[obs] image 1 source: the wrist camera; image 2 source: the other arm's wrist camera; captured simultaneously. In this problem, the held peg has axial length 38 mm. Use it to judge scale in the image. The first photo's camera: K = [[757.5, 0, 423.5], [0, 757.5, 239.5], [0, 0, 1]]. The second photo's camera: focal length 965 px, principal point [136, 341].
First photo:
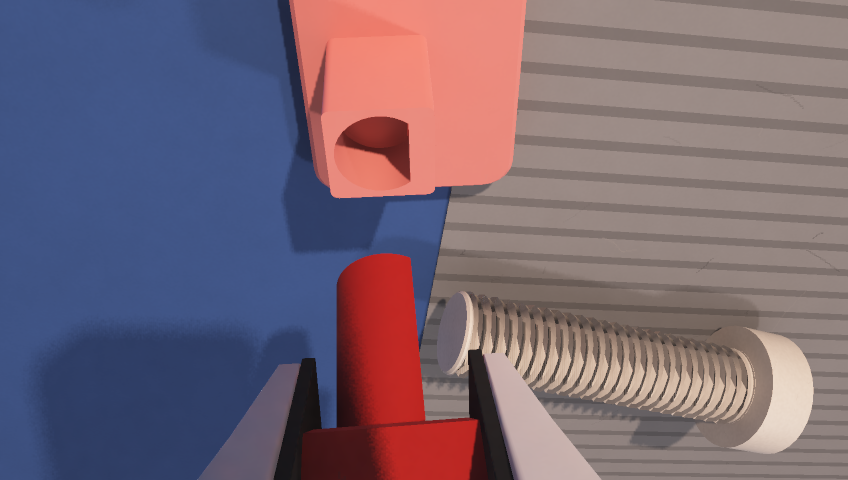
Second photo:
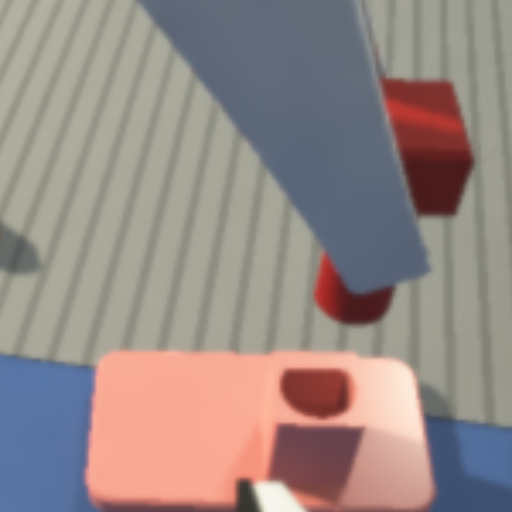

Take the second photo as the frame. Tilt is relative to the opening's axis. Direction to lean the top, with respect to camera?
Toward the camera.

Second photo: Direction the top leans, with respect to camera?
Away from the camera.

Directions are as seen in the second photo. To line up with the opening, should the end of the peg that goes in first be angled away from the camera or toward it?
away

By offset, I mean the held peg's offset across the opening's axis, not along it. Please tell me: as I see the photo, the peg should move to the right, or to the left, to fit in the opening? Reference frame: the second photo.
To the left

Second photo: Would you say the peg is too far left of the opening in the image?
No
